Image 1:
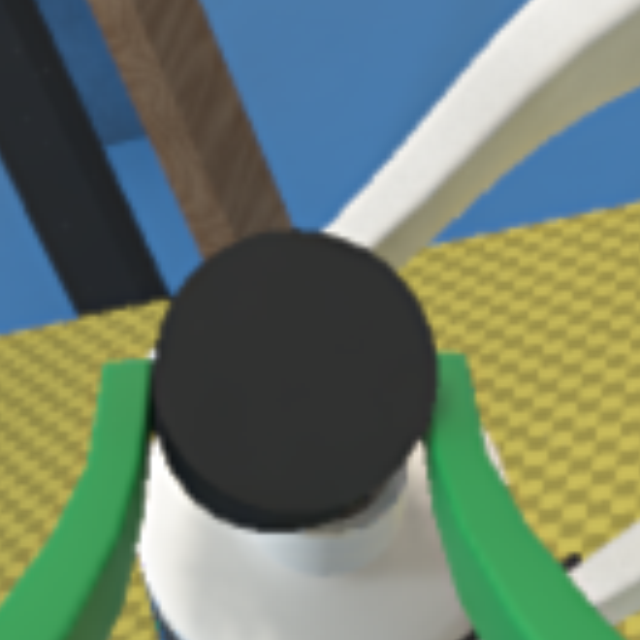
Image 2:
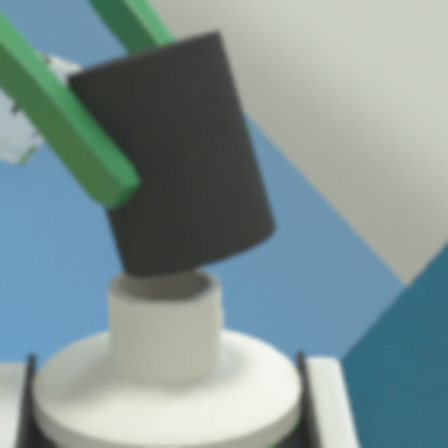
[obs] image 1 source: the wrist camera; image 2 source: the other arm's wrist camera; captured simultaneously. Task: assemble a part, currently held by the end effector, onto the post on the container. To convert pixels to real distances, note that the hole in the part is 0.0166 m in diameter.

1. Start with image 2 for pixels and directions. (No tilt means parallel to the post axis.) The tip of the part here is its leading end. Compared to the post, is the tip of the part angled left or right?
Right.
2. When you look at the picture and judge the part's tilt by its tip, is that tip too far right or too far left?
The tip is too far right.
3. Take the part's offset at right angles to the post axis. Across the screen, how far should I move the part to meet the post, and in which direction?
4.7 mm to the left
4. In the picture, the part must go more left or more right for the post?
More left
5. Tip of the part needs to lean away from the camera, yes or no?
Yes
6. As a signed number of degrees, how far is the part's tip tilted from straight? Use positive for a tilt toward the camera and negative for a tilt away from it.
+8°
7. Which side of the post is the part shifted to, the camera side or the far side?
The far side, 1.6 mm.
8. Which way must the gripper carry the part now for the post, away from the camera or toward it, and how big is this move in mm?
Toward the camera, 1.6 mm.
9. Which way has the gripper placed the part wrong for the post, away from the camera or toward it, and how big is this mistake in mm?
Away from the camera, 1.6 mm.
